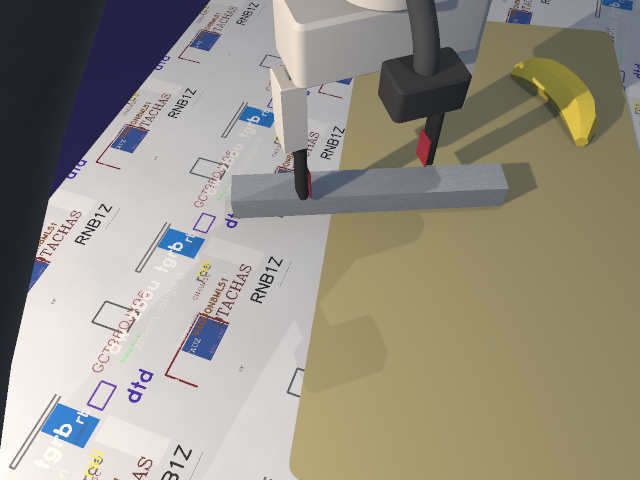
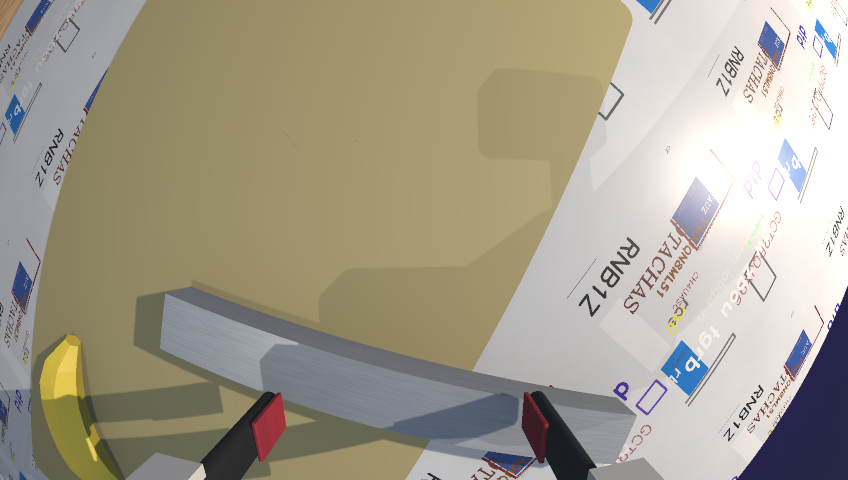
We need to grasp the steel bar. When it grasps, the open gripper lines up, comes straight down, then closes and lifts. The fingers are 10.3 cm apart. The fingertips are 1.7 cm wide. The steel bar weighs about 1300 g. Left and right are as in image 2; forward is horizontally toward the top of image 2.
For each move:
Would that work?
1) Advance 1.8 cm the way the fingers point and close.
No.
